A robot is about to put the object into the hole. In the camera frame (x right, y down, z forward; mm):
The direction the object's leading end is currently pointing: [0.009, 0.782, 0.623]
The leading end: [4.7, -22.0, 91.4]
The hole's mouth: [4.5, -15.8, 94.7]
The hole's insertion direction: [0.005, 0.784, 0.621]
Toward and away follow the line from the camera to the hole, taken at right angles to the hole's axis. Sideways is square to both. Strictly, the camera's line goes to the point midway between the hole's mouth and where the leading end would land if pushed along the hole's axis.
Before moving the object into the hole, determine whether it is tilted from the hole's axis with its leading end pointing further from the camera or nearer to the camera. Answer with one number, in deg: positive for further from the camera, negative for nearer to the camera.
0
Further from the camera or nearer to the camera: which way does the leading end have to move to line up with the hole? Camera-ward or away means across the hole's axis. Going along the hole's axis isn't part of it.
nearer
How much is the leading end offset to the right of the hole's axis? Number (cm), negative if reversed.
0.01
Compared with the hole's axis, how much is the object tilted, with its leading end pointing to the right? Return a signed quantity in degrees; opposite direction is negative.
0
